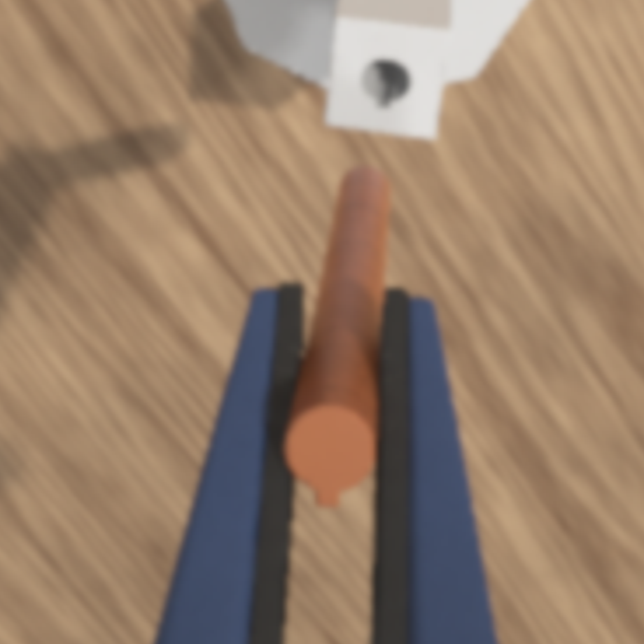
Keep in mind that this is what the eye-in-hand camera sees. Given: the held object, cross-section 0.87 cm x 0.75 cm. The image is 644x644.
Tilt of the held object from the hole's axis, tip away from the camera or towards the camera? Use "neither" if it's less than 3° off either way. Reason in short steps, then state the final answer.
Tip at (364, 190)
50 mm back along its center line: (347, 316)
If it were straight, that would be at (330, 474)
The difference has a component of 131.5 px towards the camera
At about 6.82 px/mm, that's 131.5 / 6.82 = 19.3 mm
Its back end leans asin(19.3 / 50) = 23° that way, so its tip points away from the camera
Answer: away

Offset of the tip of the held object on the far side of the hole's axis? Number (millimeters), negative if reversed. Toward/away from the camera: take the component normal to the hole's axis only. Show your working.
Tip at (364, 190), hole at (385, 80)
Gap along the axis ≈ 16.6 mm
Pushed straight in, it lands at (372, 124)
Its miss has a component of 44.9 px away from the camera
Scale that way ≈ 5.42 px/mm
Offset = 44.9 / 5.42 = 8.3 mm
Answer: 8.3
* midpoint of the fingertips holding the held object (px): (341, 327)
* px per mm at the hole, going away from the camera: 5.5
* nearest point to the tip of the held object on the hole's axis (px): (378, 145)
